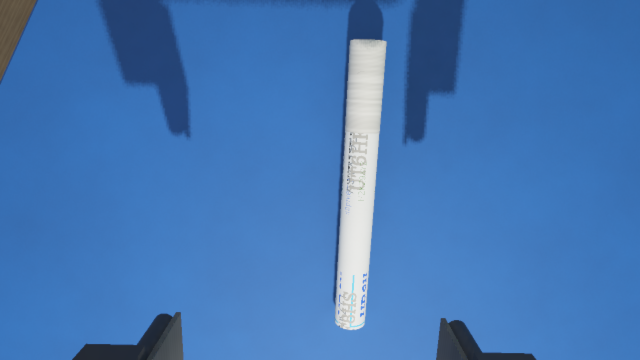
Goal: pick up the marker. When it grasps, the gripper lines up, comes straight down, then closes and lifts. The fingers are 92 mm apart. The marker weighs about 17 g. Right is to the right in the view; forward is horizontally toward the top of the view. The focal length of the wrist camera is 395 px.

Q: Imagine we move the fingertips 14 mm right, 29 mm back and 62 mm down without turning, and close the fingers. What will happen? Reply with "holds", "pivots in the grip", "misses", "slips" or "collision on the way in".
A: holds
